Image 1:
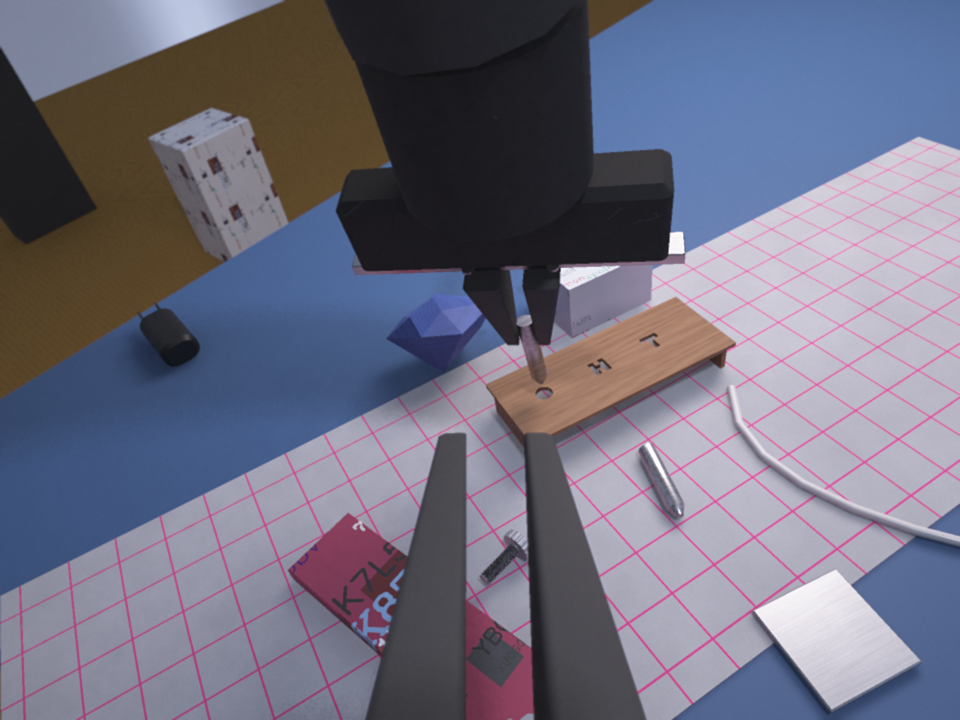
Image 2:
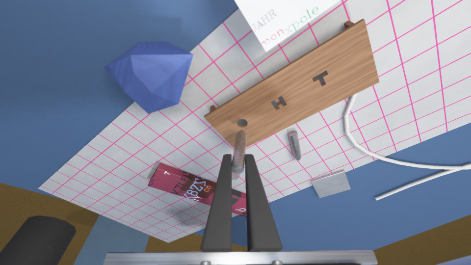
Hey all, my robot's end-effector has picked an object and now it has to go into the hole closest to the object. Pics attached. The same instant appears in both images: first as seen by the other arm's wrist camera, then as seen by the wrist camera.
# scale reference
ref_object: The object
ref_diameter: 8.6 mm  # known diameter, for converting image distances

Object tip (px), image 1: (541, 382)
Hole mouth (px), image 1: (544, 393)
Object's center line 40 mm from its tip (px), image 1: (524, 320)
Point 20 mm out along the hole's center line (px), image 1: (540, 365)
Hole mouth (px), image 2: (242, 123)
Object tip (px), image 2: (241, 131)
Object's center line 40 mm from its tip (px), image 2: (237, 169)
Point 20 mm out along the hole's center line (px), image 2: (243, 139)
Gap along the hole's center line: 9 mm
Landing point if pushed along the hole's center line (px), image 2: (241, 124)
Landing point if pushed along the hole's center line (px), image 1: (542, 395)
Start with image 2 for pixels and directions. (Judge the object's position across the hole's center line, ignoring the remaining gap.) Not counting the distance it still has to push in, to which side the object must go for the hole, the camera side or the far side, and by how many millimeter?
To the camera side, 1 mm.
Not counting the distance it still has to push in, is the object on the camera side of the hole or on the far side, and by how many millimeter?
On the far side, 1 mm.
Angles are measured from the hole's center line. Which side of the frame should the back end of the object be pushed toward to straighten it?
Right
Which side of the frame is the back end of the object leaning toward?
Left
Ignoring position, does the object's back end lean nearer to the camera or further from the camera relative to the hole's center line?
Nearer
